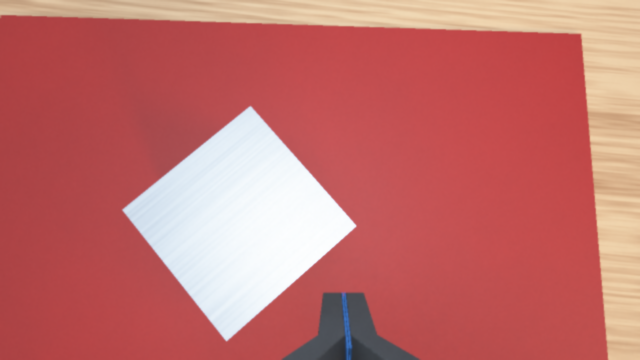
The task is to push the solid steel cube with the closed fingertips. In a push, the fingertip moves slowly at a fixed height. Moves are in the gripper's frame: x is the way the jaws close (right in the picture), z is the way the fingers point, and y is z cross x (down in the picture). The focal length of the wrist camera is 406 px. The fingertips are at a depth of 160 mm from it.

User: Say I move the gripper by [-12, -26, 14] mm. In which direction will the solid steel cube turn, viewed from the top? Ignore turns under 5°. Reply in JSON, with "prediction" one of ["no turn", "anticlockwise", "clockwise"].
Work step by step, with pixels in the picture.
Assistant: The push goes from [343, 310] to [313, 234].
In the picture, it goes mostly up.
The center of mass is at [252, 223]. Projected to the push's height, it's at [248, 221].
The push's line passes right of the center of mass.
Pushing up, right of the center of mass, turns it counterclockwise.
Answer: {"prediction": "anticlockwise"}

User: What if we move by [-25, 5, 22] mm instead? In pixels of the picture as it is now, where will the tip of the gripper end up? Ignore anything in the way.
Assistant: [284, 288]

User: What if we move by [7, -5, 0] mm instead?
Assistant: [362, 300]

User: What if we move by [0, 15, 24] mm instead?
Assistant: [339, 304]
